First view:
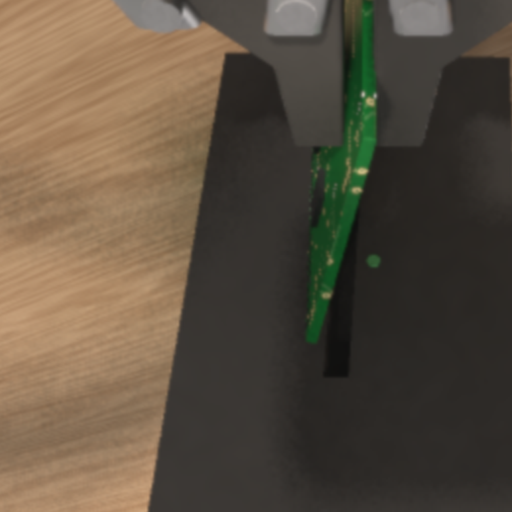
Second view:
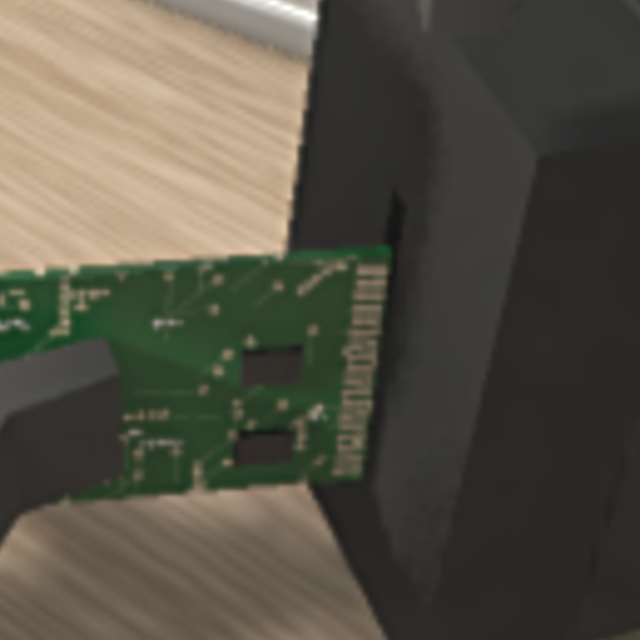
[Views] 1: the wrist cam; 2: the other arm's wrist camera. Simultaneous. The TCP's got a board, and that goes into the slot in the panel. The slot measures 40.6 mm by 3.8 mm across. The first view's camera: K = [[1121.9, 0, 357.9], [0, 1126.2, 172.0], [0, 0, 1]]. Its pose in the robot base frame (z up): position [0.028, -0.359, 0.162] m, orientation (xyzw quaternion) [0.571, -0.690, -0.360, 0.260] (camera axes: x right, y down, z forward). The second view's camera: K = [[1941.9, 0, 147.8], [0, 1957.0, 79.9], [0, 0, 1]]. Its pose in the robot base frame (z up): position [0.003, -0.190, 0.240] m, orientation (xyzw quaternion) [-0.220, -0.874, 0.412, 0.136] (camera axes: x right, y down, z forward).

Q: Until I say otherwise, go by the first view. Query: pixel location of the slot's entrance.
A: (344, 260)
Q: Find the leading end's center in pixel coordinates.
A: (313, 235)
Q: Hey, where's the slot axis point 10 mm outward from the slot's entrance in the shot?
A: (341, 224)
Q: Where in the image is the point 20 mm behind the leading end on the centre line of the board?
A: (333, 158)
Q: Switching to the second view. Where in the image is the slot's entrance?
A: (377, 318)
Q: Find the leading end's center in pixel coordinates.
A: (375, 367)
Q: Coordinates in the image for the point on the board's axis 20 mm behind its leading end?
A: (217, 379)
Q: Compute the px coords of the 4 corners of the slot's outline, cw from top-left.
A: (392, 188), (406, 208), (363, 438), (352, 416)
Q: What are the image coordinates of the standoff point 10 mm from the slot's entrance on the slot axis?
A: (304, 334)
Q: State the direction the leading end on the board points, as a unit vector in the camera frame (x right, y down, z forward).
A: [0.99, -0.05, 0.13]
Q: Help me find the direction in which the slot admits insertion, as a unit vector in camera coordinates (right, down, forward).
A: [0.94, -0.16, 0.29]
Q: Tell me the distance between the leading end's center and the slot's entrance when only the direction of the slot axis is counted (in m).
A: 0.0021 m
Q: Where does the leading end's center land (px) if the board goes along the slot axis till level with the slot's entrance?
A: (390, 363)
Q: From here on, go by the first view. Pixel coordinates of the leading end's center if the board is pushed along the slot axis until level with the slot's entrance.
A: (314, 243)
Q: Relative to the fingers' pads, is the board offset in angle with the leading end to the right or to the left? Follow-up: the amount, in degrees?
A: Left, 10°
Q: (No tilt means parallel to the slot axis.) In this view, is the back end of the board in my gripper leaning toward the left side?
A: No
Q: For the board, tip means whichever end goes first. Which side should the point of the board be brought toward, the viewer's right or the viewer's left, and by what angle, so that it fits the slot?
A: The viewer's right, 12°
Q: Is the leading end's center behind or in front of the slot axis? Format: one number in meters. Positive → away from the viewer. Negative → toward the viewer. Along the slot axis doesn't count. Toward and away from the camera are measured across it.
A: +0.0038
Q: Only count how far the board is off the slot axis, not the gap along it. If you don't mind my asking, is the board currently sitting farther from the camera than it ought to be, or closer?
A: farther
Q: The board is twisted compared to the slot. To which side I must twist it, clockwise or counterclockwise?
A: Clockwise
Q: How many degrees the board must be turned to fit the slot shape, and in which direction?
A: 3° clockwise
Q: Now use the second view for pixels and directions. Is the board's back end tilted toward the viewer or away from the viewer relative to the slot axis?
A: Away
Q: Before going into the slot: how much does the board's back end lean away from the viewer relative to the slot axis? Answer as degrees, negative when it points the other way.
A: +8
